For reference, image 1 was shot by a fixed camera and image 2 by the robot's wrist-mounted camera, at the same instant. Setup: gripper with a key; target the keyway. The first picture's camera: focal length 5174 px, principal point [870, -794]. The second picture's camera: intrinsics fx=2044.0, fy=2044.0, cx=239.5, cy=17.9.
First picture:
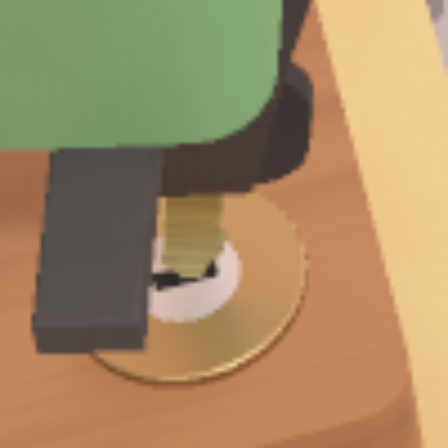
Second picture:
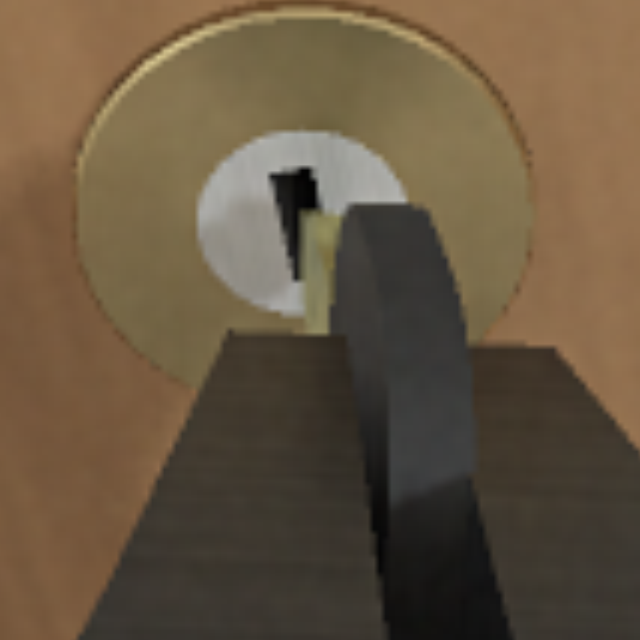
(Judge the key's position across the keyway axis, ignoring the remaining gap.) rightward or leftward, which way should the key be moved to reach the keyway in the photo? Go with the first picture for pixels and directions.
leftward

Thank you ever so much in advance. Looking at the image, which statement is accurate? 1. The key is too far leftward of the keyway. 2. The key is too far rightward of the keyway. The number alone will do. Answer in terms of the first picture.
2

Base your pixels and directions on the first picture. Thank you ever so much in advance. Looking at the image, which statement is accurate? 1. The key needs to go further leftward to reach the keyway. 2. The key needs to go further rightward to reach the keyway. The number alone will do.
1

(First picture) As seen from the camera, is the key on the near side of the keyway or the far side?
near

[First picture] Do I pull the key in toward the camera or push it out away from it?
Push it out away from the camera, 1 mm.

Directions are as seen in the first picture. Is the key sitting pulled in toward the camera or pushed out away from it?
Pulled in toward the camera, 1 mm.

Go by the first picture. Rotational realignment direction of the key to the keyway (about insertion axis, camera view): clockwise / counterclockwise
counterclockwise

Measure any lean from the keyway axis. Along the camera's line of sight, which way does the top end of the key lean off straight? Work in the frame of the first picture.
Toward the camera

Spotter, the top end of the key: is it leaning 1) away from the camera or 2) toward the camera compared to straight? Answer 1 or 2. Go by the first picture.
2

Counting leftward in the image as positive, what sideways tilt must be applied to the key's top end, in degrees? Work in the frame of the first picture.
9°

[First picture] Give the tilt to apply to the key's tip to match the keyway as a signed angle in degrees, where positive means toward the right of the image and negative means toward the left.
+9°
